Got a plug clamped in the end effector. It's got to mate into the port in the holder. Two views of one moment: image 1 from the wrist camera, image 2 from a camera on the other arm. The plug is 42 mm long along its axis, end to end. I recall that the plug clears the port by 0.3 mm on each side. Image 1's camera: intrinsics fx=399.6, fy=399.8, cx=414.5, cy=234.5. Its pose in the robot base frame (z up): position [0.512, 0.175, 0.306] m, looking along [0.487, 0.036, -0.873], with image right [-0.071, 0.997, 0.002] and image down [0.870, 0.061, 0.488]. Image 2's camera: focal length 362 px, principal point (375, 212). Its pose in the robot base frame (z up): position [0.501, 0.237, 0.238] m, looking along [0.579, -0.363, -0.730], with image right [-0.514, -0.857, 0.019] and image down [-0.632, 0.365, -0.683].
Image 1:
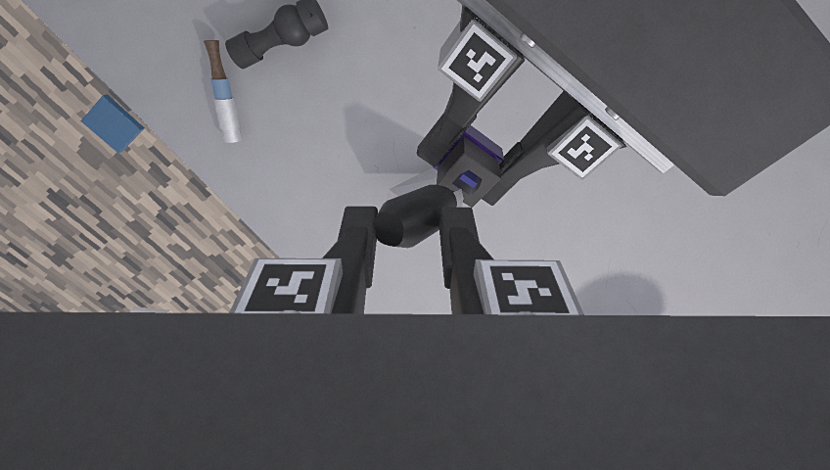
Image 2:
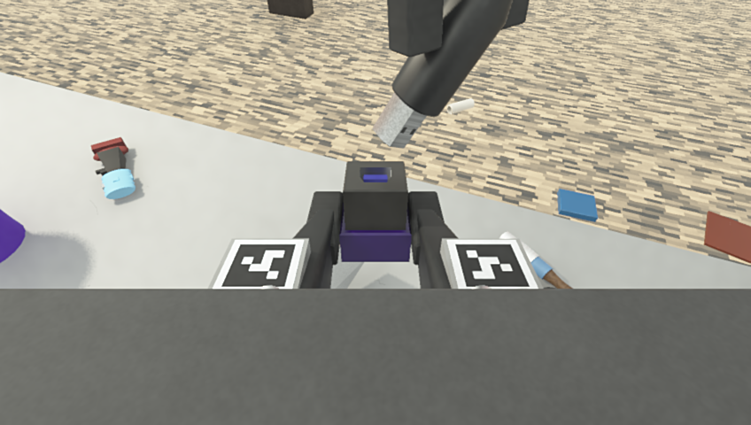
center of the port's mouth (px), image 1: (468, 182)
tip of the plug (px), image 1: (452, 197)
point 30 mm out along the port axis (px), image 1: (469, 234)
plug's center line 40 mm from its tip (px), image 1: (393, 227)
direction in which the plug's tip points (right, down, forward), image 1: [0.46, -0.27, 0.85]
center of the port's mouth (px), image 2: (375, 174)
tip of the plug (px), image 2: (389, 139)
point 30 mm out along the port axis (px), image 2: (375, 56)
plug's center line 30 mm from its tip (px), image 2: (459, 32)
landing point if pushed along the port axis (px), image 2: (388, 166)
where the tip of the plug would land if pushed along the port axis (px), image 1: (452, 184)
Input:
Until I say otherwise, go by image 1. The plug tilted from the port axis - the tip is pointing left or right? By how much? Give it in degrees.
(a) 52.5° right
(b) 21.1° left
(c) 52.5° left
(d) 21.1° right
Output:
d
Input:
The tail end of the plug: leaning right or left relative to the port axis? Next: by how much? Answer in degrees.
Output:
left, 21.1°
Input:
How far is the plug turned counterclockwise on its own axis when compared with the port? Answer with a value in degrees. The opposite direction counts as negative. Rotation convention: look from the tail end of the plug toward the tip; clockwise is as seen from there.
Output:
+35.0
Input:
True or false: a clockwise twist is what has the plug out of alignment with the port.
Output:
False
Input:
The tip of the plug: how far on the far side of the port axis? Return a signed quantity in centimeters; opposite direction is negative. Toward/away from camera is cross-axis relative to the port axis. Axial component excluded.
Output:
+0.09
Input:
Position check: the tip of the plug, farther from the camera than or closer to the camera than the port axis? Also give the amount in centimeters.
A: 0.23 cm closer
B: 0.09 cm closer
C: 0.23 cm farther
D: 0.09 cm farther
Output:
D
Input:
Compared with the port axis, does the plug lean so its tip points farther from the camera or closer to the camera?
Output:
farther
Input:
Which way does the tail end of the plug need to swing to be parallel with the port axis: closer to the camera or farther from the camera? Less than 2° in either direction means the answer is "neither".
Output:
farther
